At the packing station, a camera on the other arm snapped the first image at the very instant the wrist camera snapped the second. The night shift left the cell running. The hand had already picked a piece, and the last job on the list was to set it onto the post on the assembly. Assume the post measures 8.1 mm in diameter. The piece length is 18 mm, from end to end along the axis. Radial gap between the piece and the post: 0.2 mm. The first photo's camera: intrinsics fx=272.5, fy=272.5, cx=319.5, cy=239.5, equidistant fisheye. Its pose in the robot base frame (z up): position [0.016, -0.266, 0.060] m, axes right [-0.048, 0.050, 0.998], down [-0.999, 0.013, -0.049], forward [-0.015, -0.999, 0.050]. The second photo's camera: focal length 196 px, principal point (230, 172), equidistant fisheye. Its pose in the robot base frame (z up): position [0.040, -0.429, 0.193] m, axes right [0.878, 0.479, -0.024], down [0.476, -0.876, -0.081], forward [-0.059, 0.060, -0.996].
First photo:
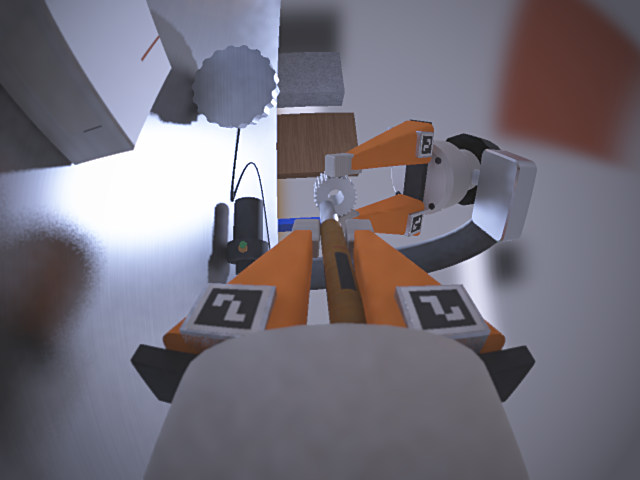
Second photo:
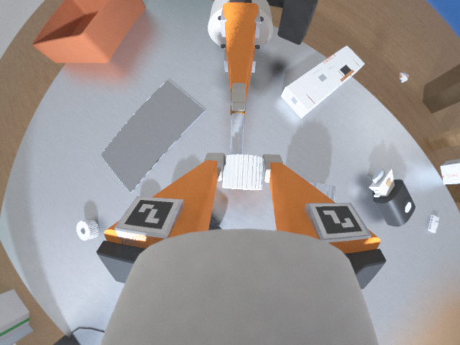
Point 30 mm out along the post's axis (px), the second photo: (234, 202)
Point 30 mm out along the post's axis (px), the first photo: (323, 191)

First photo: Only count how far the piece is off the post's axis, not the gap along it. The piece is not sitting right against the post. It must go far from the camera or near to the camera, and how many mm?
Far from the camera, by 3.3 mm.
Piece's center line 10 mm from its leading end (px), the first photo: (334, 192)
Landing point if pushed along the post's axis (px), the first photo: (336, 199)
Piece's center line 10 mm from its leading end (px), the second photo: (243, 174)
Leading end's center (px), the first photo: (335, 197)
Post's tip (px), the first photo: (326, 207)
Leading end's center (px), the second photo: (243, 158)
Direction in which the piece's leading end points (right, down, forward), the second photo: [0.06, -0.99, 0.10]

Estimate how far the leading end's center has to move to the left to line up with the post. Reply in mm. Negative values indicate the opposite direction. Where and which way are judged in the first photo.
6.2

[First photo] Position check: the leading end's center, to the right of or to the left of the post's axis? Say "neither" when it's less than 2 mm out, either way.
Right
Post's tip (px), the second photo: (236, 154)
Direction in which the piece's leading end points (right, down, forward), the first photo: [0.04, 0.44, -0.90]
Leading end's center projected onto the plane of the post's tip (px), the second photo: (244, 153)
